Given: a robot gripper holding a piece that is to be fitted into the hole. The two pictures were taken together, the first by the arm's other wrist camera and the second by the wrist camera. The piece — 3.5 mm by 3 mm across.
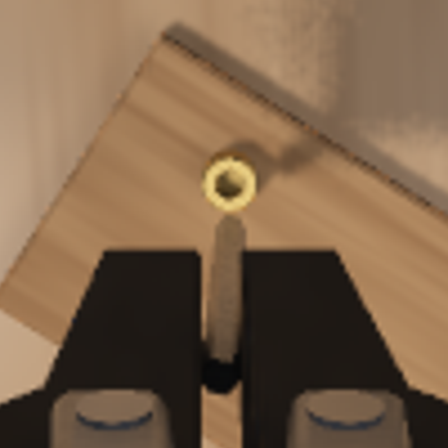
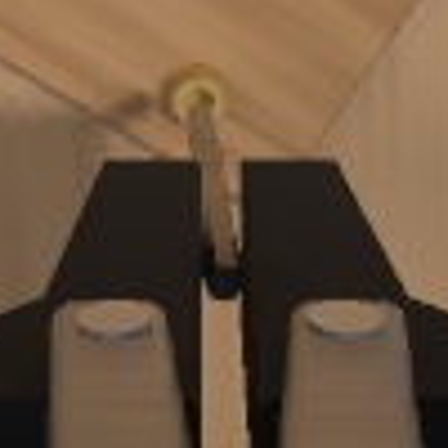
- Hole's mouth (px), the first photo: (229, 185)
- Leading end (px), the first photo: (231, 227)
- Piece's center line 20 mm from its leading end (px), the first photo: (226, 282)
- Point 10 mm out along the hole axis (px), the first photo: (231, 201)
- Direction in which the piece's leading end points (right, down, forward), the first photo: [0.04, -0.14, 0.99]
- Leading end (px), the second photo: (200, 116)
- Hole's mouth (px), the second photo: (199, 103)
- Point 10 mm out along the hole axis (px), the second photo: (199, 132)
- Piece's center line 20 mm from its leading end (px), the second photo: (209, 177)
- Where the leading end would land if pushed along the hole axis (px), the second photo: (199, 82)
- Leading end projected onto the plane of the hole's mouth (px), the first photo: (229, 206)
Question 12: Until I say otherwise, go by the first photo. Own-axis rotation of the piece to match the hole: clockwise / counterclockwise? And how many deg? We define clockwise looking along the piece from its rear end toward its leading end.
Unclear from this view: somewhere between 27.0° clockwise and 11.0° counterclockwise. A closer look or another angle would help.
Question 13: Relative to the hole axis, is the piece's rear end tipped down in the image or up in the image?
Down
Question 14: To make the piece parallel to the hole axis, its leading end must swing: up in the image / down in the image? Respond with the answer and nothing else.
Down
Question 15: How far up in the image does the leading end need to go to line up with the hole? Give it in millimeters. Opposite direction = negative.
2.7
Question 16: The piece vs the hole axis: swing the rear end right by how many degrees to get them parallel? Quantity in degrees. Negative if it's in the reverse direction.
2.1
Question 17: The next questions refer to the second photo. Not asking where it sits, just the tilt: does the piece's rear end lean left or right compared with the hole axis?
Right
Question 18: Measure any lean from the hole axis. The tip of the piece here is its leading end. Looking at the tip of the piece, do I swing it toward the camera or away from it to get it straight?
Toward
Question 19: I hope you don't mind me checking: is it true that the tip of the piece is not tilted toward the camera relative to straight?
Yes
